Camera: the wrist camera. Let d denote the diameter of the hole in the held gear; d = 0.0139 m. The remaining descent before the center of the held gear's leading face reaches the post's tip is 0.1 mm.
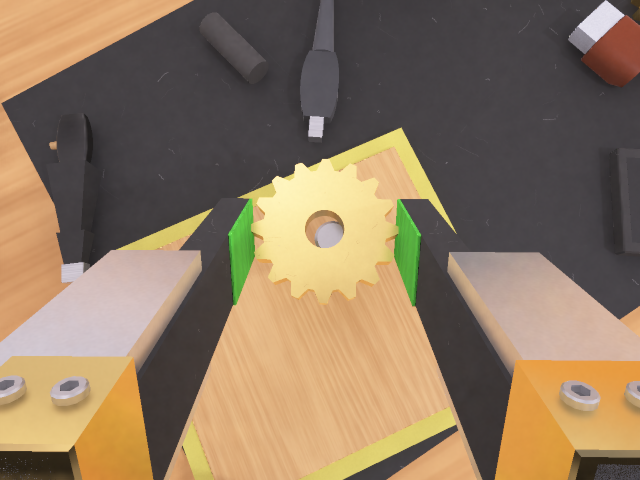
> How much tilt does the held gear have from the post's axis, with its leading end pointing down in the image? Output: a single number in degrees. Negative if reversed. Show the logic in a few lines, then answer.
Leading end at (324, 234)
10 mm back along its center line: (324, 228)
If it were straight, that would be at (324, 228)
The difference has a component of 0.0 px down in the image
At about 2.79 px/mm, that's 0.0 / 2.79 = 0.0 mm
Its top leans asin(0.0 / 10) = 0° that way
Answer: 0

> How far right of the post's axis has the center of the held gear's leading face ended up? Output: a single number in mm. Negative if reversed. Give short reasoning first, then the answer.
Leading end at (324, 234), post at (332, 238)
Gap along the axis ≈ 0.1 mm
Pushed straight on, it lands at (324, 234)
Its miss has a component of 8.2 px left
Scale that way ≈ 2.69 px/mm
Offset = 8.2 / 2.69 = 3.0 mm
Answer: -3.0

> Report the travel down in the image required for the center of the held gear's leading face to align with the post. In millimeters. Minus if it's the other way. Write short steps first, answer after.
Leading end at (324, 234), post at (332, 238)
Gap along the axis ≈ 0.1 mm
Pushed straight on, it lands at (324, 234)
Its miss has a component of 3.9 px up in the image
Scale that way ≈ 2.63 px/mm
Offset = 3.9 / 2.63 = 1.5 mm
Answer: 1.5

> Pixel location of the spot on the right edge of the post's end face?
(348, 238)

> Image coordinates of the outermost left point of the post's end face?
(317, 238)

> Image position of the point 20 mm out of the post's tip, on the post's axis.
(333, 225)

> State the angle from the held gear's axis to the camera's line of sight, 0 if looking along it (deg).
12

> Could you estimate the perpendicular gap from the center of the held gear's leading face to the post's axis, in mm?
3.4
